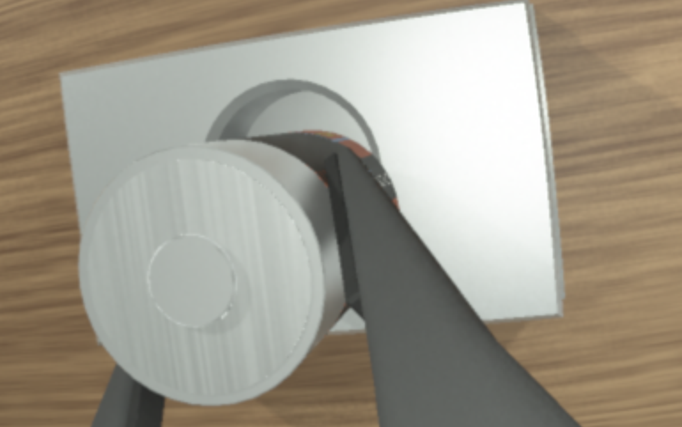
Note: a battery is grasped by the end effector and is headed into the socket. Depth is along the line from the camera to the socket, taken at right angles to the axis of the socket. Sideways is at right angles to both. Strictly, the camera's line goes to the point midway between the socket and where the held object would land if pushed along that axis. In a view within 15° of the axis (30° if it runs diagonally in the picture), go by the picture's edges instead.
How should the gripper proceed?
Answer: Shift the battery 10 mm toward the top of the picture and 4 mm to the far side. Then guide it straight in.
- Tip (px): (314,216)
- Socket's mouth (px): (288,174)
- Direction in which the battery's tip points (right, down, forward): [0.29, -0.10, 0.95]
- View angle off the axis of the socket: 16°
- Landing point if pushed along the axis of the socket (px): (325,211)
